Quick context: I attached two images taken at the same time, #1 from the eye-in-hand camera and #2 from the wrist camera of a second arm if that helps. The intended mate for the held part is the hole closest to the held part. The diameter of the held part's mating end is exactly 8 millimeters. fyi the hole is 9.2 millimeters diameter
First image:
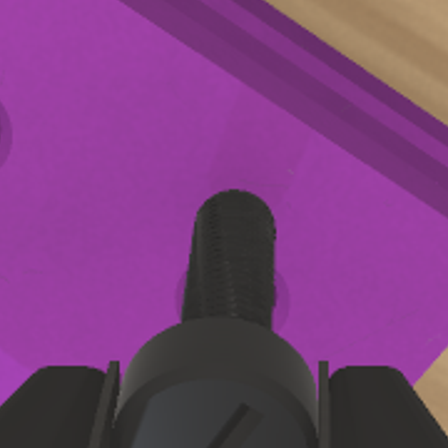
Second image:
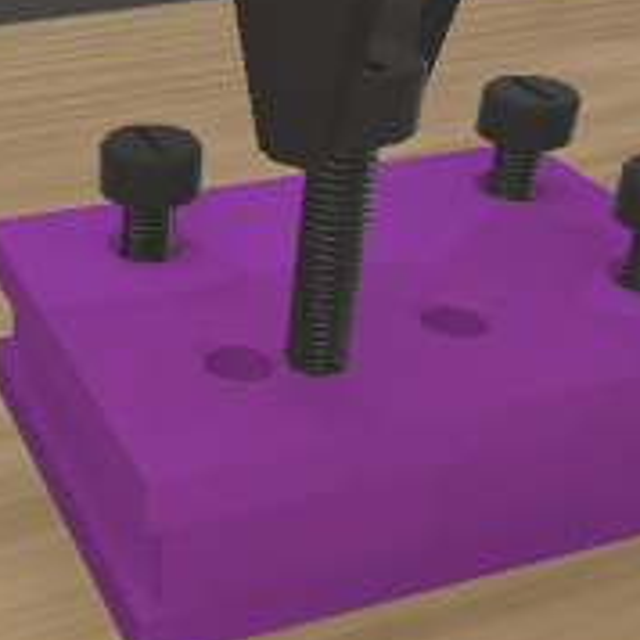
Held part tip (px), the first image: (235, 224)
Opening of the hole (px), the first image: (232, 301)
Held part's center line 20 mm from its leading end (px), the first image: (226, 327)
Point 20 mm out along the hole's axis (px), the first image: (221, 408)
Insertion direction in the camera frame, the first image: [0.00, -0.46, 0.89]
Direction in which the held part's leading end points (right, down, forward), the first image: [-0.01, -0.46, 0.89]
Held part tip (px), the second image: (315, 360)
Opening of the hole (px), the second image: (240, 355)
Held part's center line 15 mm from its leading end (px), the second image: (329, 254)
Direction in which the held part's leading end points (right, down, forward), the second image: [0.01, 0.83, 0.55]
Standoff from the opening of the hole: 0.38 cm
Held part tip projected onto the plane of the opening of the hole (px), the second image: (311, 385)
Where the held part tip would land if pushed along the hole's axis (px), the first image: (237, 208)
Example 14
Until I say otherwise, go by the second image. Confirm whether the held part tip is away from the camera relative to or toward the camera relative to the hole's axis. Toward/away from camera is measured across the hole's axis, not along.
Toward
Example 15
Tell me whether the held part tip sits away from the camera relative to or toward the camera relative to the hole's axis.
Toward
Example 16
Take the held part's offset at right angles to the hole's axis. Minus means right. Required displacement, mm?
9.4 mm
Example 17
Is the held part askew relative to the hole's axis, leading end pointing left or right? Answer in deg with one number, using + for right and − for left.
0.2
